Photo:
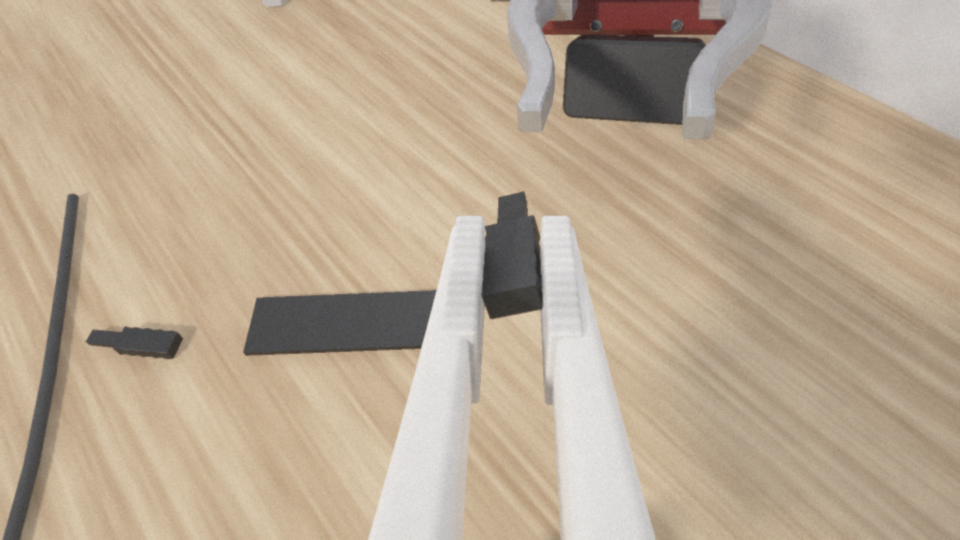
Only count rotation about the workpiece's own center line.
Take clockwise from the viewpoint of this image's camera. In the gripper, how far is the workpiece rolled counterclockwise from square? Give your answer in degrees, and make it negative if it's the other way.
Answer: 15
